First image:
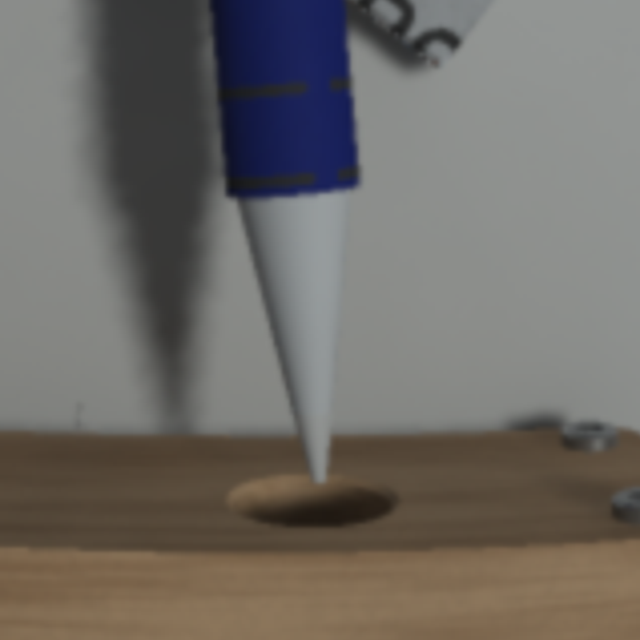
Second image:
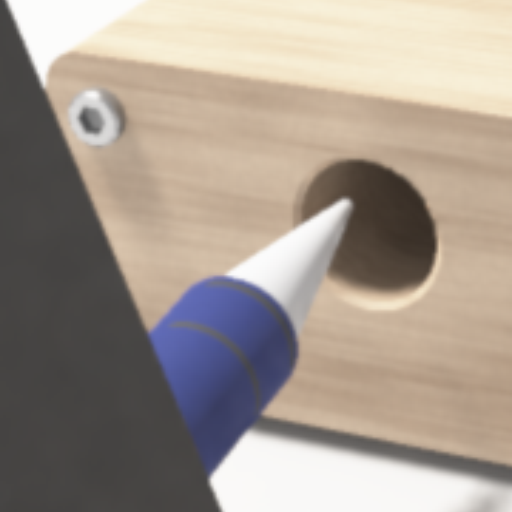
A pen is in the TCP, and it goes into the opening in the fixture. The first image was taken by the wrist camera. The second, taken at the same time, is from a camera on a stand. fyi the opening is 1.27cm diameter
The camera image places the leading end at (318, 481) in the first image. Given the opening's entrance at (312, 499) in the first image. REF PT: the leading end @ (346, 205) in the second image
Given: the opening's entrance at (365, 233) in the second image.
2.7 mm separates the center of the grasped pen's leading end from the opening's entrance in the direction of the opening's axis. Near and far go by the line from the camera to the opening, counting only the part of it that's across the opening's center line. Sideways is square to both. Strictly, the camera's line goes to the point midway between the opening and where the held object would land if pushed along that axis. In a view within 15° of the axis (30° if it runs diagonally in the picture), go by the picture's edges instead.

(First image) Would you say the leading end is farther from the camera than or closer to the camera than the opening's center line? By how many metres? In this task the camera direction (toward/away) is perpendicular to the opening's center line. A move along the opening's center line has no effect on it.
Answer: Closer, 0.0035 m

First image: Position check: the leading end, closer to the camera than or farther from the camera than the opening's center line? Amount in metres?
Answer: Closer, 0.0035 m

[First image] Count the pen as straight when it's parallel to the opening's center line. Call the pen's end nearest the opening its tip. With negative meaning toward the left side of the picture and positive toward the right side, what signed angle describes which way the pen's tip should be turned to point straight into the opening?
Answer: -5°

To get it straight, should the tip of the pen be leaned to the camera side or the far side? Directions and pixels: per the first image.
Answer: Lean it 3° to the far side.

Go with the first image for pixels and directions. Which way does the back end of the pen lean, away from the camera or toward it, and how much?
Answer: Away from the camera, 3 degrees.
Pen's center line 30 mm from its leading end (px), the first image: (285, 100)
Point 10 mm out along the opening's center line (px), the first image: (313, 381)
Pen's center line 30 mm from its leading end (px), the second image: (199, 381)
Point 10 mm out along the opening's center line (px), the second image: (310, 280)
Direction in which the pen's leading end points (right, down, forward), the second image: [0.37, -0.31, 0.87]
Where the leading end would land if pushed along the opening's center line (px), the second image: (361, 193)
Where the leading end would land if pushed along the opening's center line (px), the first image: (318, 513)

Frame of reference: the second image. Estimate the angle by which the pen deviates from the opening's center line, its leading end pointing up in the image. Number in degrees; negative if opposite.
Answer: 6

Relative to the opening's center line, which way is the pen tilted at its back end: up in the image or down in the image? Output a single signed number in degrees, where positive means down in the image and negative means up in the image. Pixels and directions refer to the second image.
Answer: 6

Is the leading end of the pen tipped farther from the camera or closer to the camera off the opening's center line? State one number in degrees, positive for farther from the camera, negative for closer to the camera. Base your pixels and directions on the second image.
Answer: 2

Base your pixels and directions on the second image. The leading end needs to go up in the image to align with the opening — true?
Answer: No
